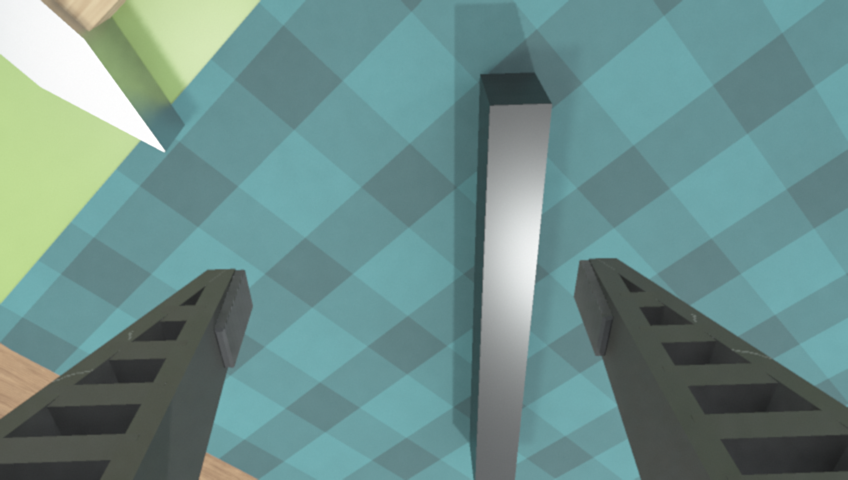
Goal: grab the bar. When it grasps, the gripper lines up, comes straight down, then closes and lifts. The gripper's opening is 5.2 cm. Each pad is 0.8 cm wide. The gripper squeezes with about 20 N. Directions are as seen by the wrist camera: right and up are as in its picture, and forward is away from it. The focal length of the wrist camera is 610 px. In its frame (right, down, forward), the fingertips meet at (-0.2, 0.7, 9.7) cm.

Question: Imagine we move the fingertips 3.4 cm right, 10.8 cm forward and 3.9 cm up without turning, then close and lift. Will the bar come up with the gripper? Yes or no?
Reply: Yes

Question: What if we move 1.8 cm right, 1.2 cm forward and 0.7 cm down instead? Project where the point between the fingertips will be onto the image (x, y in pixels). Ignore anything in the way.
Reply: (512, 315)

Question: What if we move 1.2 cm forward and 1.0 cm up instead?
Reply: (414, 219)

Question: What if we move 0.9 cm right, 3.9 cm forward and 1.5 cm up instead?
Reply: (457, 204)

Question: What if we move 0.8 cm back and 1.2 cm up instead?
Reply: (412, 201)

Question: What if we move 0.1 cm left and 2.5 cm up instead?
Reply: (405, 124)

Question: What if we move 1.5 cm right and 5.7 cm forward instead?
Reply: (476, 266)

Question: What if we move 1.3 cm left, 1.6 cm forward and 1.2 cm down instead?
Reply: (347, 343)
